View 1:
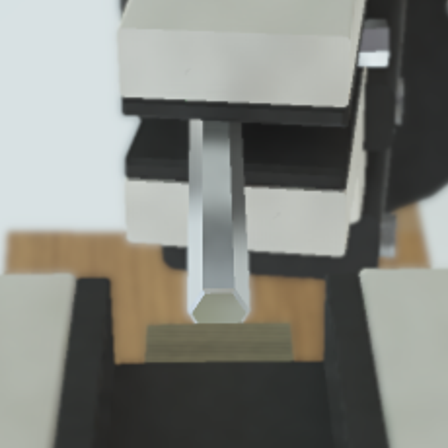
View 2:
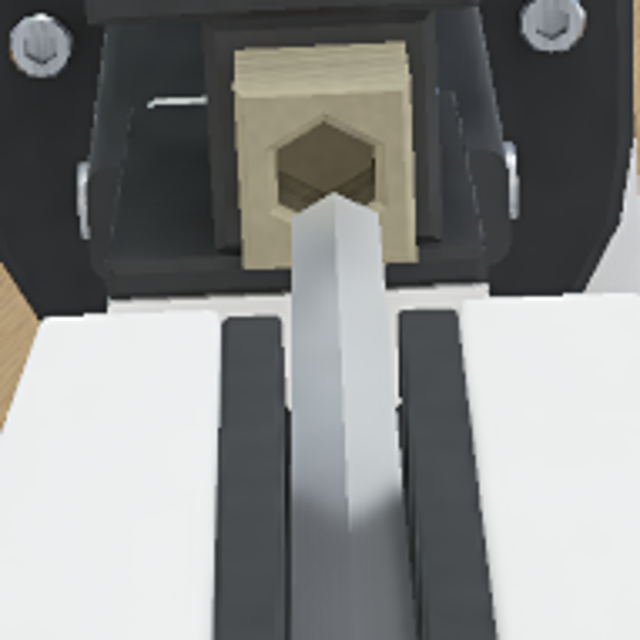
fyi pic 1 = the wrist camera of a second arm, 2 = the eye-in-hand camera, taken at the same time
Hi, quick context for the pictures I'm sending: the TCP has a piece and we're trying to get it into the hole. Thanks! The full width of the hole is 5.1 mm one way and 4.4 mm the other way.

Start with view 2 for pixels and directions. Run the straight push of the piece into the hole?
Yes. It's lined up and straight, so slide it straight in.
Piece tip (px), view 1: (218, 313)
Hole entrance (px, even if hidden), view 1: (219, 373)
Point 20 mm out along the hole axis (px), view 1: (216, 214)
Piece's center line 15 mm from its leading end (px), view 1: (216, 203)
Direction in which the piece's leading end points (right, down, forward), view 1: [-0.03, 0.46, -0.89]
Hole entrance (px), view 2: (326, 178)
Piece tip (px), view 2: (335, 237)
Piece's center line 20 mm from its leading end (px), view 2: (345, 443)
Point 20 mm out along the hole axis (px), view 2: (335, 359)
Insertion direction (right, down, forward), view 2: [0.03, -0.31, 0.95]
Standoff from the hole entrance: 7.2 mm
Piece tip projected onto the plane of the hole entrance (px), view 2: (332, 179)
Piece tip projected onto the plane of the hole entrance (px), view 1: (220, 377)
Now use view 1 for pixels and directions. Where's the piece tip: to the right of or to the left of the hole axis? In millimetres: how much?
0.0 mm
